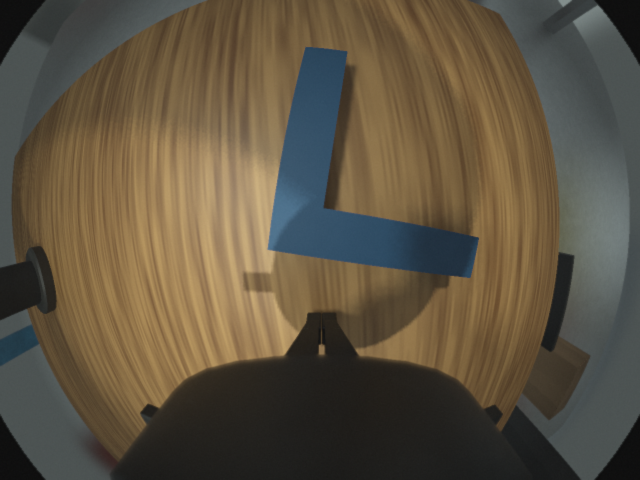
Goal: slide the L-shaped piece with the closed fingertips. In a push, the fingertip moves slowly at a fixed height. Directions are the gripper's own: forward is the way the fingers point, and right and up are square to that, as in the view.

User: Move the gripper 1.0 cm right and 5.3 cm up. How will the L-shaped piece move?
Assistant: It slides along with almost no turn.

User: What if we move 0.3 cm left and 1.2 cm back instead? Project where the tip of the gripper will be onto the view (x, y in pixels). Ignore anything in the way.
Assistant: (315, 330)
